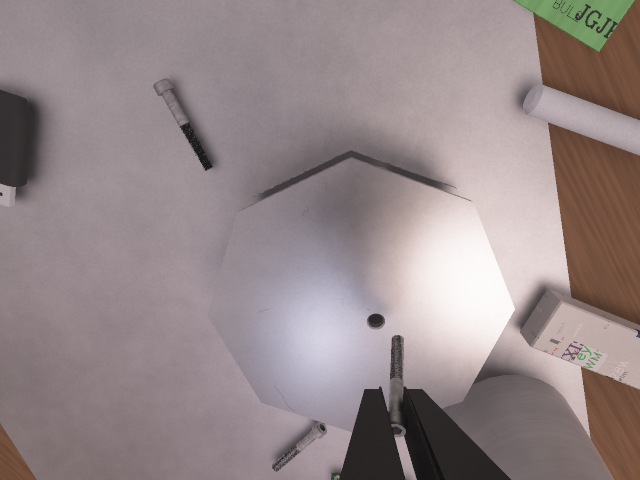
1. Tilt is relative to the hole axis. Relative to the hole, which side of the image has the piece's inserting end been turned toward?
Right
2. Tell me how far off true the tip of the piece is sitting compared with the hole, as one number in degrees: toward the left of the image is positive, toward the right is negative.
-9°
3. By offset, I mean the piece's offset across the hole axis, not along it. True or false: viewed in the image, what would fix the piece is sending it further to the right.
False
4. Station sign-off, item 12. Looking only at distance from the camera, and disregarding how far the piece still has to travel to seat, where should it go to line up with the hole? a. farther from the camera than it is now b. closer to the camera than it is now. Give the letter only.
b
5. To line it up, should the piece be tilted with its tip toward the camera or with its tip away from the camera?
Tilt it 11° with its tip away from the camera.
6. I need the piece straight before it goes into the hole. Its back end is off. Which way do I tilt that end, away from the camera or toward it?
Toward the camera.
